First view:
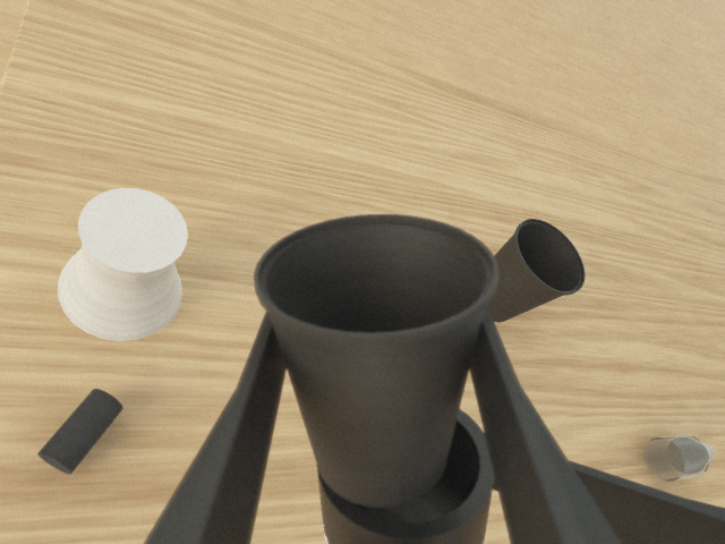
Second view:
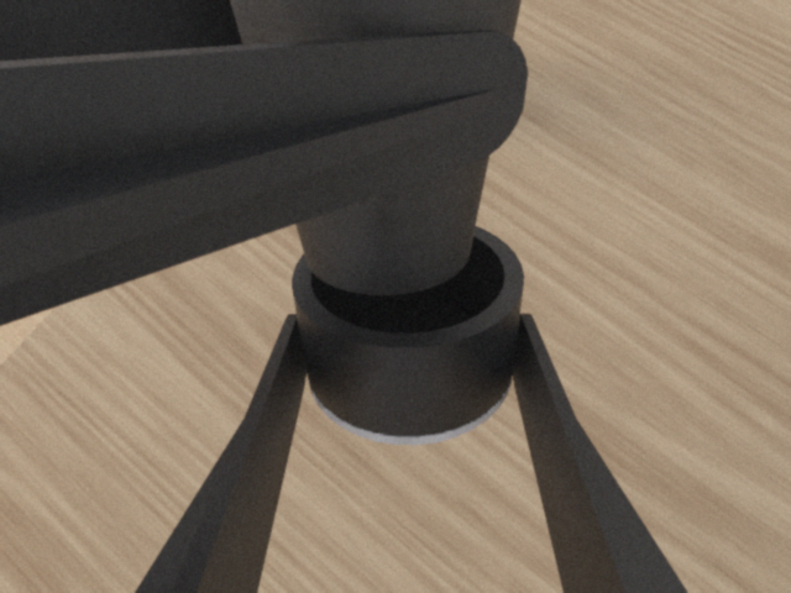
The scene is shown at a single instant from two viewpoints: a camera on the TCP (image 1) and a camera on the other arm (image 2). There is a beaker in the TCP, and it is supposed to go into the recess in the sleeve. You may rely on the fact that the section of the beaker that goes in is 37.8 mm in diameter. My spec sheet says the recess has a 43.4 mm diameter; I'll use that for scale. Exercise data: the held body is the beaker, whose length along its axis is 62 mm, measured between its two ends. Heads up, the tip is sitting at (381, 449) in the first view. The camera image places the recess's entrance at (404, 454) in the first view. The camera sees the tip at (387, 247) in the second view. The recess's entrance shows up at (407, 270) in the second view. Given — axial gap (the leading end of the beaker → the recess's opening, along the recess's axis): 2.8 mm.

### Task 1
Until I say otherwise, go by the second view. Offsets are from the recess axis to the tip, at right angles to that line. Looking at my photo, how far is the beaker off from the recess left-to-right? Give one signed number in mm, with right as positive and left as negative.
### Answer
-4 mm
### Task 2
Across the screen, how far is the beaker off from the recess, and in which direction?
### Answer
4 mm to the left
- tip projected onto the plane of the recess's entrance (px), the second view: (388, 257)
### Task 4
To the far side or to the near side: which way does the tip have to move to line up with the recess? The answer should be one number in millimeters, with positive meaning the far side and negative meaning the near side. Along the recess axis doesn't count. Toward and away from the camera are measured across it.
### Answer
-6
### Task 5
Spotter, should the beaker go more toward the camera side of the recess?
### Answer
Yes
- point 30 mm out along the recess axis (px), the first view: (406, 378)
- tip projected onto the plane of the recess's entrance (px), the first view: (381, 456)
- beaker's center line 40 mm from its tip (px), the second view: (380, 65)
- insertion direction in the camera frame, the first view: [0.02, 0.86, 0.51]
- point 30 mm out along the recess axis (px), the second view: (403, 142)
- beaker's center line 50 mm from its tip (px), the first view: (376, 306)
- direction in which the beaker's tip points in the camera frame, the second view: [0.03, 0.81, 0.58]
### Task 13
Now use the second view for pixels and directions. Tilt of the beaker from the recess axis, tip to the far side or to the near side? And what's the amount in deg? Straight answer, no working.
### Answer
near side, 1°
